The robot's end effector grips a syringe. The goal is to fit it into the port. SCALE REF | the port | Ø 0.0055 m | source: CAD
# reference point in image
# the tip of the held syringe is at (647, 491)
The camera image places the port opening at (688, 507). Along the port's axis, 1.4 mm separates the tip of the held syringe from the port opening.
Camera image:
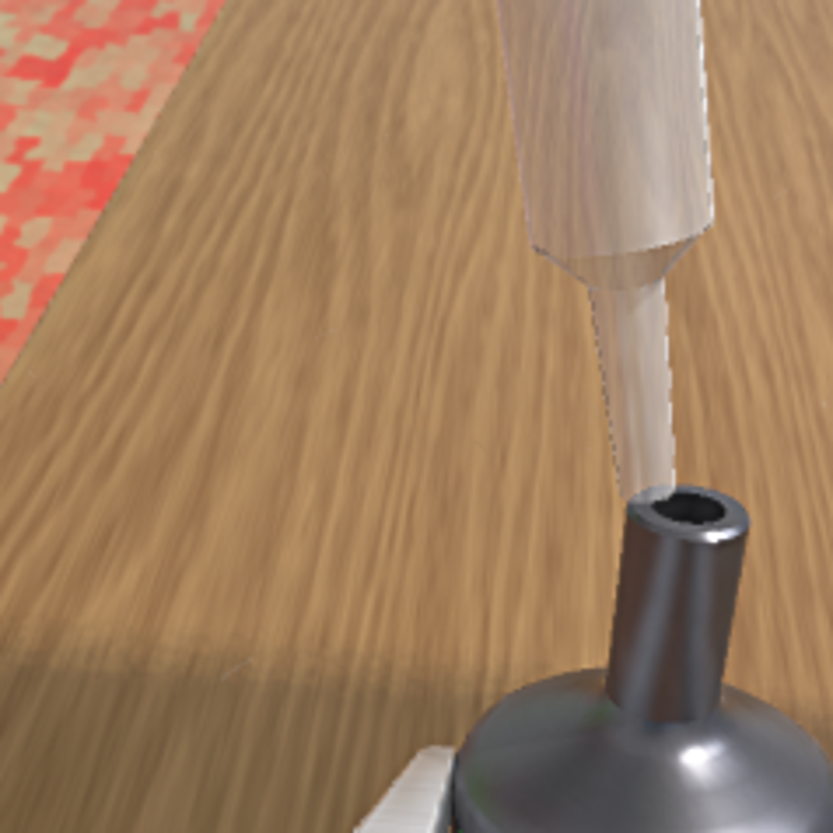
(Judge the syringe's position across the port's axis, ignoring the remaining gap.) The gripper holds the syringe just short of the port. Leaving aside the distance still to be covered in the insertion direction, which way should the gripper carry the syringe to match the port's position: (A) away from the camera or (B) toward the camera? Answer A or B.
A
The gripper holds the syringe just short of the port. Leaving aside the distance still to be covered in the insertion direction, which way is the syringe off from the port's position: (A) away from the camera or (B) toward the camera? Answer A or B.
B
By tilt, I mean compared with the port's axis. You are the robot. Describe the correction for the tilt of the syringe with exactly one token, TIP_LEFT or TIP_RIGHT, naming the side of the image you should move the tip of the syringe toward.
TIP_LEFT
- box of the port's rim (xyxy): [650, 491, 726, 524]
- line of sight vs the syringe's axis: 68°
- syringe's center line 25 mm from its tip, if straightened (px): (696, 98)
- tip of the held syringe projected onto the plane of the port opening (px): (645, 510)
